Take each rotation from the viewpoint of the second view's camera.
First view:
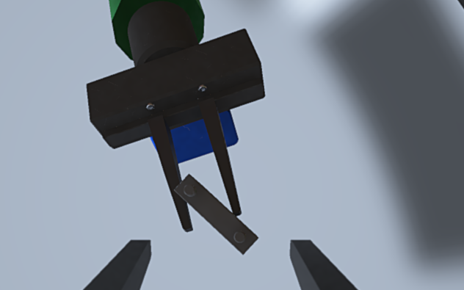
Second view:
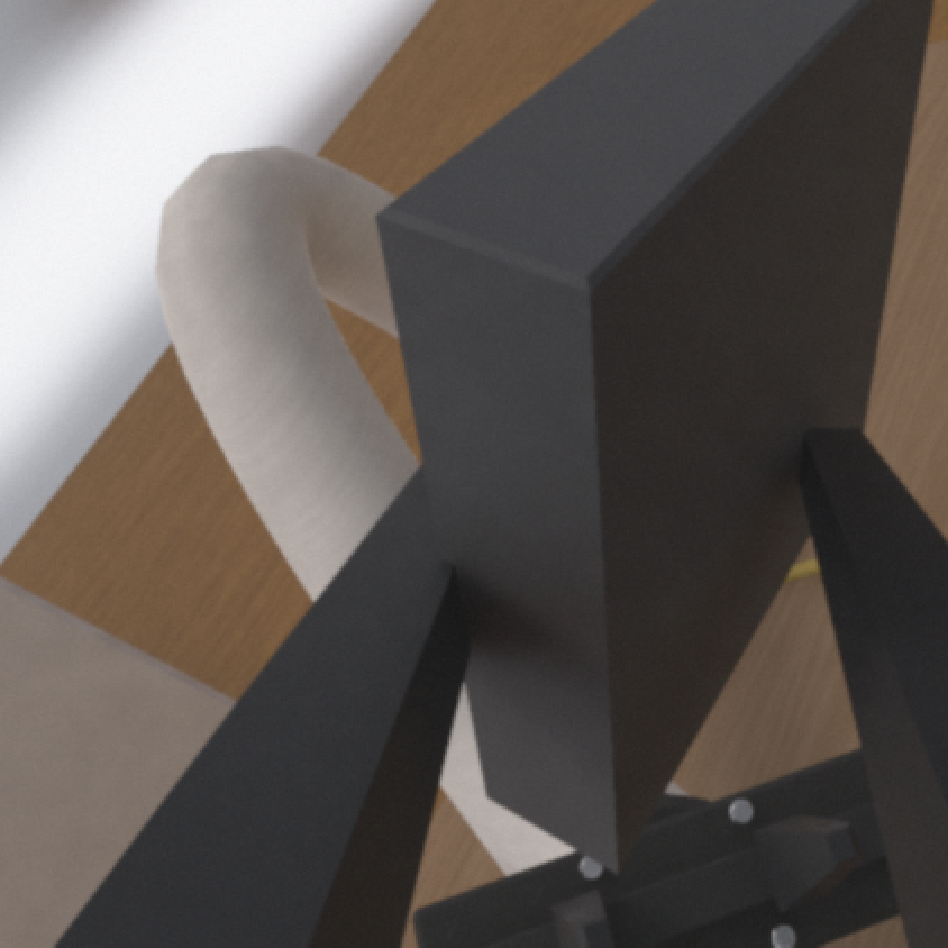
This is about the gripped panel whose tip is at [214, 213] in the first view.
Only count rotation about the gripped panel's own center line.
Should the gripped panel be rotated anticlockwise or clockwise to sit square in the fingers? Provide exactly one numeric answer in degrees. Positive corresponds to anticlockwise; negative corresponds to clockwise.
+29

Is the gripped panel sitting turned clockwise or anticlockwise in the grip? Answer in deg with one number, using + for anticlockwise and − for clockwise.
-29

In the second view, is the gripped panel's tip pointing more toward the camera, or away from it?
away
